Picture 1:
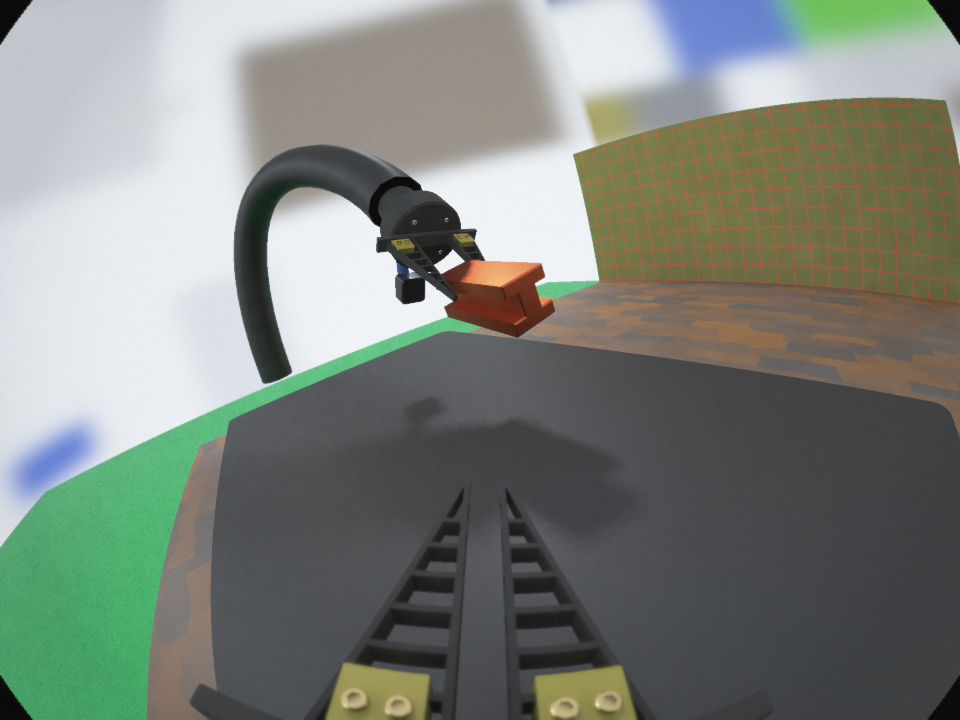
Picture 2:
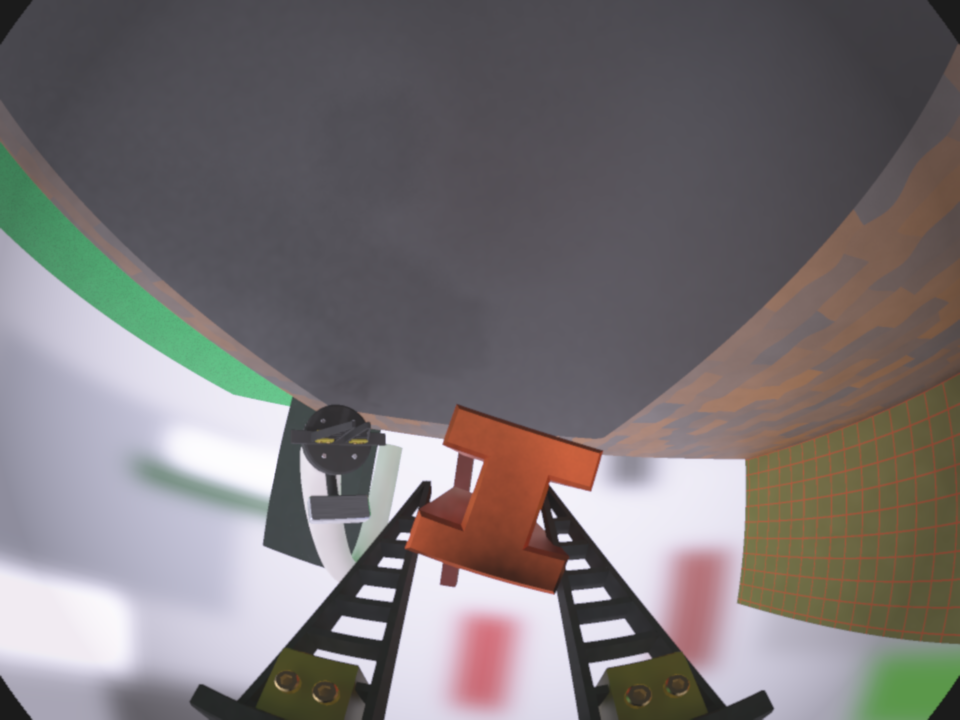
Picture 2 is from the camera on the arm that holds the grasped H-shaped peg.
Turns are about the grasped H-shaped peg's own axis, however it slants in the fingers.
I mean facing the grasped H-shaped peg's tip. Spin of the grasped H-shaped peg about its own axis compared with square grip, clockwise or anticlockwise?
anticlockwise
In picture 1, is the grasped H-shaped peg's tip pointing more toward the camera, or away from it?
toward
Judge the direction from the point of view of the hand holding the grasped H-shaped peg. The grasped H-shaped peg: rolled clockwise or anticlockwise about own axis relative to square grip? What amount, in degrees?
18° clockwise
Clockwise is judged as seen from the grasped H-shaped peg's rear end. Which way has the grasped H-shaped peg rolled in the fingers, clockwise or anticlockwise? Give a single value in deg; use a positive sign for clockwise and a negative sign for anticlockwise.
18
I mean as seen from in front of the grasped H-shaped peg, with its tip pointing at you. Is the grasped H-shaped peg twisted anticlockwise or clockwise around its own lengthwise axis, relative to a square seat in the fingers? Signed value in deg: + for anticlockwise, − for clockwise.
18
